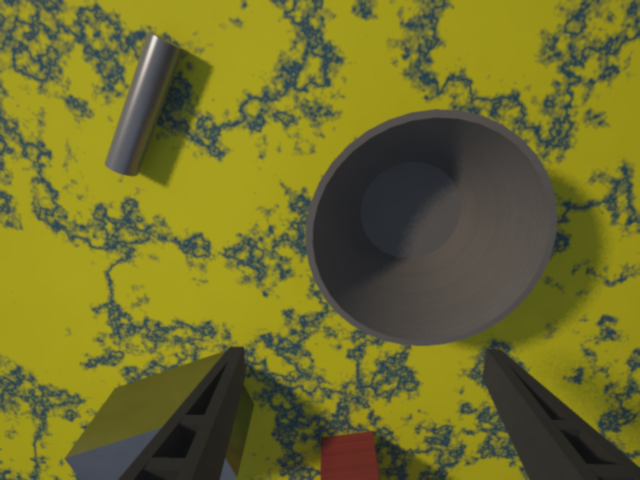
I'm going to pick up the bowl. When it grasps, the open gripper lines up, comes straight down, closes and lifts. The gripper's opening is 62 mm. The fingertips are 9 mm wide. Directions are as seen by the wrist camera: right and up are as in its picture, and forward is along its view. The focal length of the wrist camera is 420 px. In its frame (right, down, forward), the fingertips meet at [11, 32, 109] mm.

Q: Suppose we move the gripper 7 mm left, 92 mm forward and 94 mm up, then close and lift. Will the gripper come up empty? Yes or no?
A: Yes
